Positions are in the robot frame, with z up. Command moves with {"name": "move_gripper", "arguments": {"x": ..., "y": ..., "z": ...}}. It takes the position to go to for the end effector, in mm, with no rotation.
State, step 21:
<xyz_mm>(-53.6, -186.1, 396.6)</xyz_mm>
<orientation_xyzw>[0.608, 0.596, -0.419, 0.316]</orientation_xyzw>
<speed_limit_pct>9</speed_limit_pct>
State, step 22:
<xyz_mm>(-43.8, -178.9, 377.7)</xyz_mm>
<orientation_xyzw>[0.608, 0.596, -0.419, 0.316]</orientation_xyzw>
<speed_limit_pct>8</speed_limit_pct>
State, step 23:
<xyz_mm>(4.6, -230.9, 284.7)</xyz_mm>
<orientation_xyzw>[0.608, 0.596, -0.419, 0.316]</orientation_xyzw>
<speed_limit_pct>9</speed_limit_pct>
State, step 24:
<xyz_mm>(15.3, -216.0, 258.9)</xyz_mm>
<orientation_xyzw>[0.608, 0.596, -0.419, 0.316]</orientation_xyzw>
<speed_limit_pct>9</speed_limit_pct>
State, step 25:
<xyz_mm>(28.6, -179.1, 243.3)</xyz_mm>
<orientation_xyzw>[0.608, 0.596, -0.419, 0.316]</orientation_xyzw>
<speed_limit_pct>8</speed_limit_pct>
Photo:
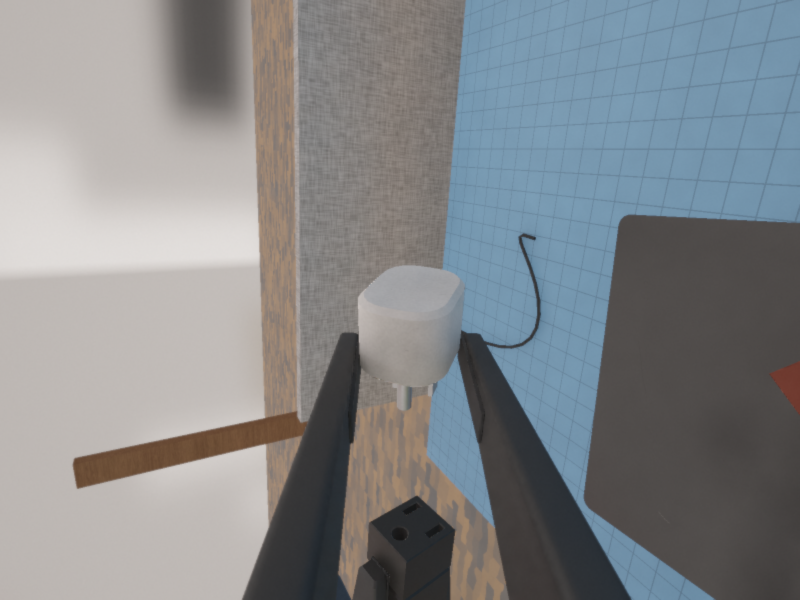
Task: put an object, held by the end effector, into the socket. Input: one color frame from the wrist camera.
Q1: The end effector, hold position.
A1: {"name": "move_gripper", "arguments": {"x": 28.6, "y": -179.1, "z": 243.3}}
